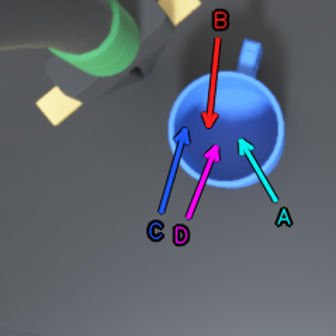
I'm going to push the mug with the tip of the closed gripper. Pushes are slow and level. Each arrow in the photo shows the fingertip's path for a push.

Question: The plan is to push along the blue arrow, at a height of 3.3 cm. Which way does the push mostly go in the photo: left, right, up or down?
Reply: up

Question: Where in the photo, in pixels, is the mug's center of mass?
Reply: (232, 125)

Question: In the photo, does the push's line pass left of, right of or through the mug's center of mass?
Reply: Left of it

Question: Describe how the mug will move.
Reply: It slides, and turns clockwise by about 25° (seen from above).
